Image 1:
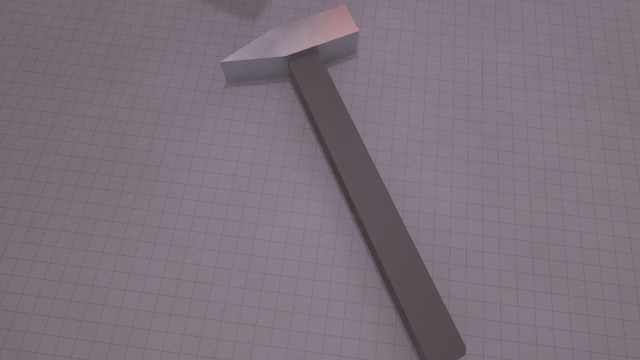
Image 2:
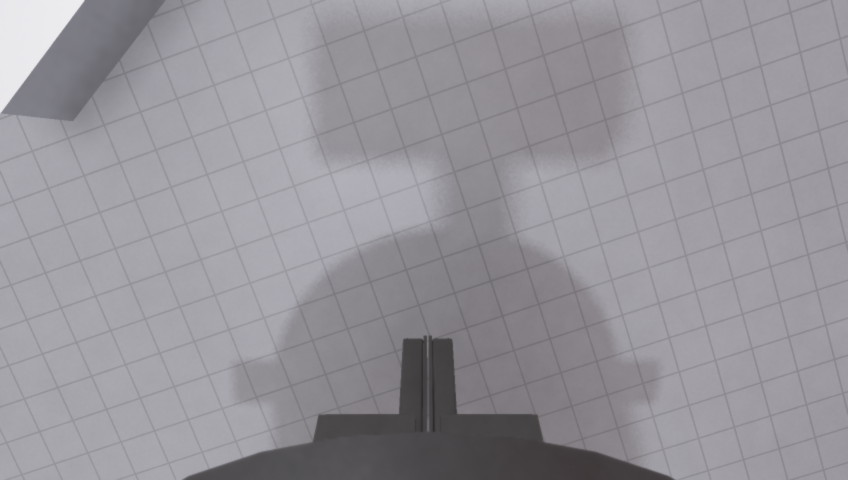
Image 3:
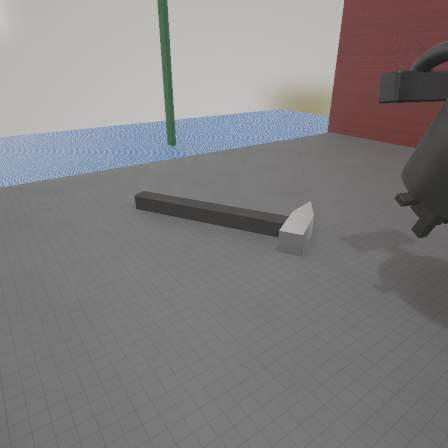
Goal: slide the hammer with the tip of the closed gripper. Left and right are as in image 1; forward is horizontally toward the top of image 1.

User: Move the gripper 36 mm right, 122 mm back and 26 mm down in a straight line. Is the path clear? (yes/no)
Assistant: no
